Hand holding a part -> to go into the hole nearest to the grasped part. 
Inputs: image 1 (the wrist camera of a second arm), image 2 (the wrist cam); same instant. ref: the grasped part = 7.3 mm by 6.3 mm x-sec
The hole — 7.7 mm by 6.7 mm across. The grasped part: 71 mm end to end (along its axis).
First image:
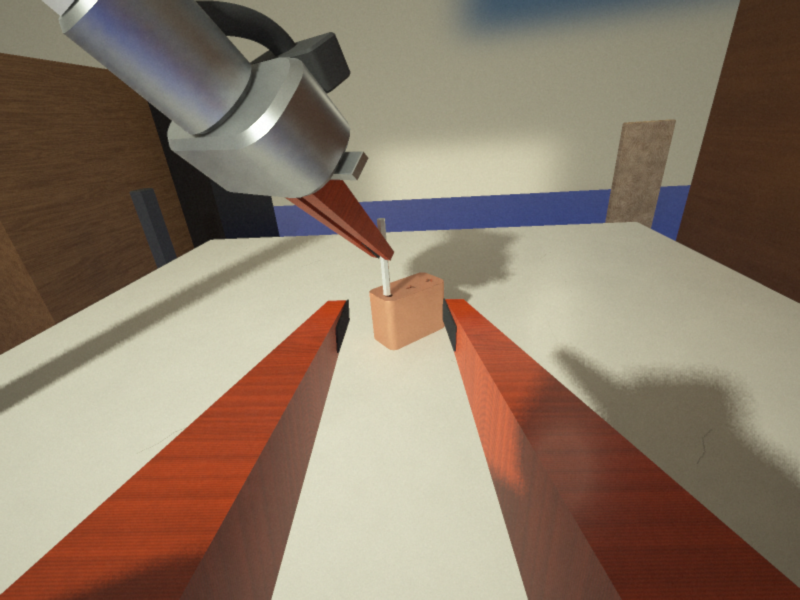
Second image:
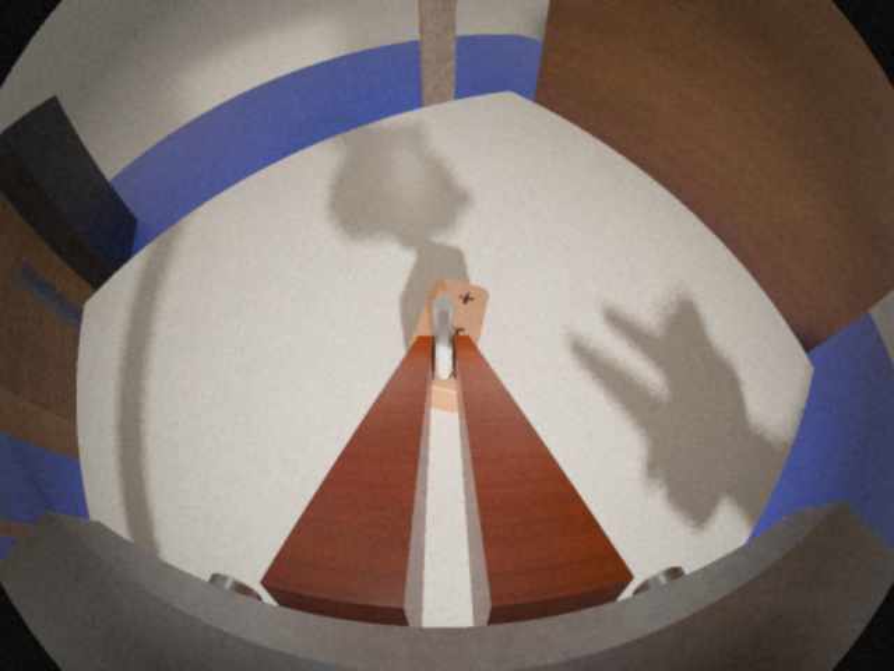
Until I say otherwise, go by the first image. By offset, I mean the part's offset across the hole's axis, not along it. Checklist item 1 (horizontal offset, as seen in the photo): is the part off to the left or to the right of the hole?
Left

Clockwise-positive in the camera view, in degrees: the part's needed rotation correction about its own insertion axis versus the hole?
16°

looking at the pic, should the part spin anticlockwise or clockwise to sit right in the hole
clockwise
